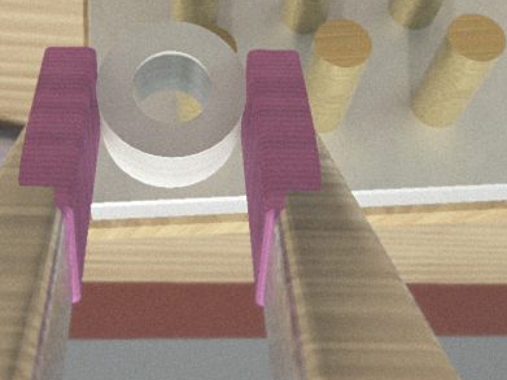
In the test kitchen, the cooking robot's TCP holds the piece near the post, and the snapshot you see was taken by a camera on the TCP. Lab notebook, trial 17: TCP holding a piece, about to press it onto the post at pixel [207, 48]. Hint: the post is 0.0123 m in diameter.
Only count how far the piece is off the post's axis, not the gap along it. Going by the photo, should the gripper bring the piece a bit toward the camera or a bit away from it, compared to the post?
A bit away from the camera, 24.5 mm.
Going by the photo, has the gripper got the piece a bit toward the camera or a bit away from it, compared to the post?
A bit toward the camera, 24.5 mm.
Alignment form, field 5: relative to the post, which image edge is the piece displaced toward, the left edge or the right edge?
Left edge
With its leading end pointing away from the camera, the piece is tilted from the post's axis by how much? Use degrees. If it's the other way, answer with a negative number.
4.6
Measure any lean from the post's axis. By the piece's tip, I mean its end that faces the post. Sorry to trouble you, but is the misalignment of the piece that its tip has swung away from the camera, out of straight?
Yes
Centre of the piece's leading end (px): [170, 122]
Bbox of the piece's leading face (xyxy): [101, 62, 238, 187]
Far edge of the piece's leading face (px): [174, 61]
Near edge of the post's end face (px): [206, 73]
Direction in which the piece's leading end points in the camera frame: [-0.01, 0.40, 0.92]
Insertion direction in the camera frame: [0.00, 0.48, 0.88]
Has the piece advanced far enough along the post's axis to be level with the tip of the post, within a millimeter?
No
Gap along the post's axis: 12.0 mm
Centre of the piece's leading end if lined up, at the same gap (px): [210, 15]
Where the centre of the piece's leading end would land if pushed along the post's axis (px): [169, 151]
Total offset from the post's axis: 25.3 mm
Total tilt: 4.7 degrees
